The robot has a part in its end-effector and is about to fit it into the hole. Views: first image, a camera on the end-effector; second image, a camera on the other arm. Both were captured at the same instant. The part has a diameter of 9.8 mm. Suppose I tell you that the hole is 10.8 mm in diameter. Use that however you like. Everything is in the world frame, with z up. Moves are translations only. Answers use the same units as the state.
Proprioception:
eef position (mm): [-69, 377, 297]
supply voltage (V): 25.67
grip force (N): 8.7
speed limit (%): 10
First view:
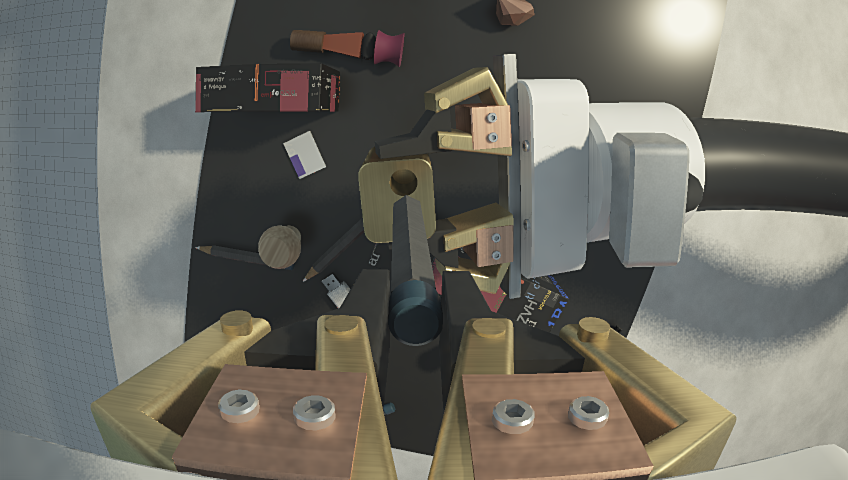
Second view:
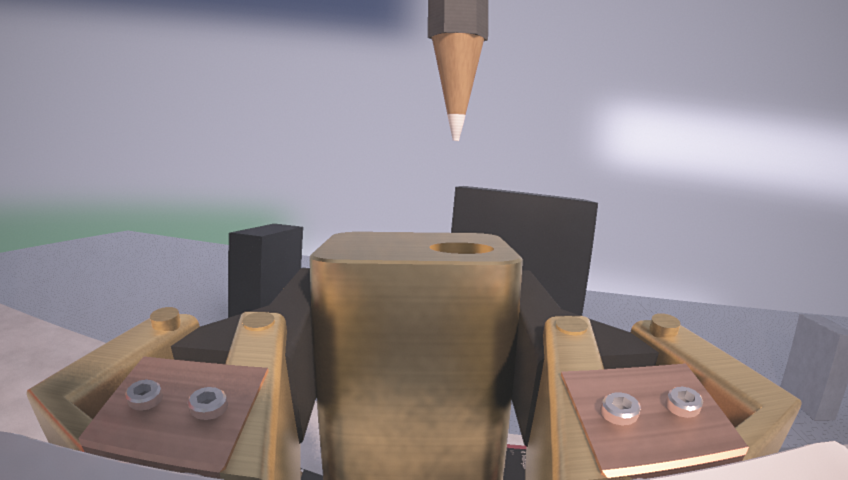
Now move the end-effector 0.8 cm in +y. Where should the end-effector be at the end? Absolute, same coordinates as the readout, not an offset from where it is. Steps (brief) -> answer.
Now at [-69, 377, 297]
Move by [0, 8, 0]
x: -69 + 0 = -69
y: 377 + 8 = 385
z: 297 + 0 = 297
Answer: [-69, 385, 297]
